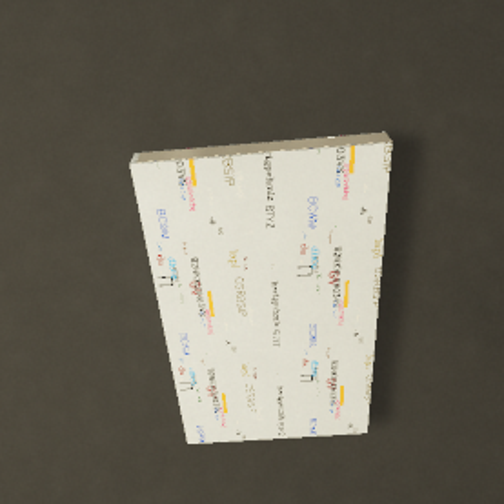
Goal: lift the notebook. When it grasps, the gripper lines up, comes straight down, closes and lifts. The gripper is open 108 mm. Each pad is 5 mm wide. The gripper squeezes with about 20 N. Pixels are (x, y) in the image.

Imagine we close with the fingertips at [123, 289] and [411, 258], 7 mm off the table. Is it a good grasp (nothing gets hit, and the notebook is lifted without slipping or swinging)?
Yes
